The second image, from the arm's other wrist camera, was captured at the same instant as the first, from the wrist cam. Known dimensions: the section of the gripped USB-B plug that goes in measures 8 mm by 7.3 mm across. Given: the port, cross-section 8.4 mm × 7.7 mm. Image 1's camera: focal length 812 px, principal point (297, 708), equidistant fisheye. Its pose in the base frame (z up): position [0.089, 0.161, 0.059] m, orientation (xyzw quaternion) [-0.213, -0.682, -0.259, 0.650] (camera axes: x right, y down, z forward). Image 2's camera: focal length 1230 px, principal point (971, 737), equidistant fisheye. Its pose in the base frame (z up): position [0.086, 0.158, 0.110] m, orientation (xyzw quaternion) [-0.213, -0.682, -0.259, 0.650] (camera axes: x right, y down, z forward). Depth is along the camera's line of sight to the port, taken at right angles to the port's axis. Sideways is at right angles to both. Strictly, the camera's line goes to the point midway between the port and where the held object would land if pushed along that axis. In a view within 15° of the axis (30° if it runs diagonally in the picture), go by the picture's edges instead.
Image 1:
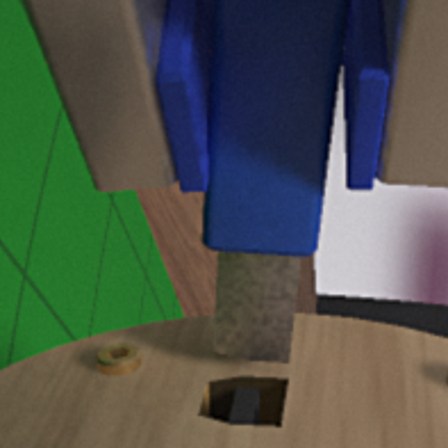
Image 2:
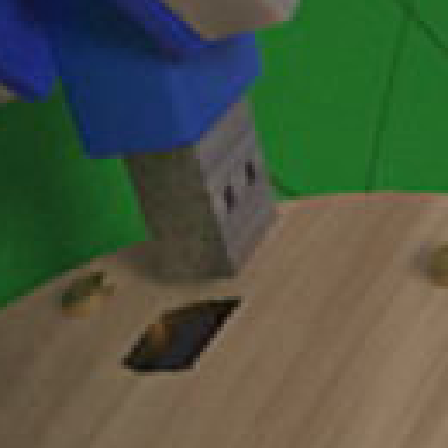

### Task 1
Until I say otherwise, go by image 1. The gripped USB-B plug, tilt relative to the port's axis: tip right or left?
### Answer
left
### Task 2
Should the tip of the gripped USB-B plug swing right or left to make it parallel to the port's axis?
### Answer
right
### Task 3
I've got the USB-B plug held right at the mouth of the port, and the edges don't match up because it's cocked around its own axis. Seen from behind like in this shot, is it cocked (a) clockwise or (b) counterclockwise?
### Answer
b
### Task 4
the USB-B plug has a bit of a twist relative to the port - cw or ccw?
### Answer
ccw
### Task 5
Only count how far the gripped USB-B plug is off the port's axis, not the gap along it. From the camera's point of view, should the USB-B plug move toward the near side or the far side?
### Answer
Toward the near side.
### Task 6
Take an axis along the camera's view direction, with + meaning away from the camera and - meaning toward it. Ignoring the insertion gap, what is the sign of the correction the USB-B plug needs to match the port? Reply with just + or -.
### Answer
-
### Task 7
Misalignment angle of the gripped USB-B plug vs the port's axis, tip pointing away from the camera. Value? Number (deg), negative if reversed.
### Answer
+1
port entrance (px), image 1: (244, 399)
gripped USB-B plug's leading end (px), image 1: (252, 341)
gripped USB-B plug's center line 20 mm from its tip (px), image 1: (268, 150)
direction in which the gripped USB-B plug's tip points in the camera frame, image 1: [-0.10, 0.57, 0.82]
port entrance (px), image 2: (177, 335)
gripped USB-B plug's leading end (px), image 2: (218, 252)
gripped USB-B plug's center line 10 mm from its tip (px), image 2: (183, 138)
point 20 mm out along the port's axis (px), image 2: (77, 96)
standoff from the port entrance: 1.9 mm
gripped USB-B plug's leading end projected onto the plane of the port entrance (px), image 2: (226, 272)
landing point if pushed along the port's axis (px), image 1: (252, 357)
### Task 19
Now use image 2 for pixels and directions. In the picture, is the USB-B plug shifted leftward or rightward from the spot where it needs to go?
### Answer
It's shifted rightward.
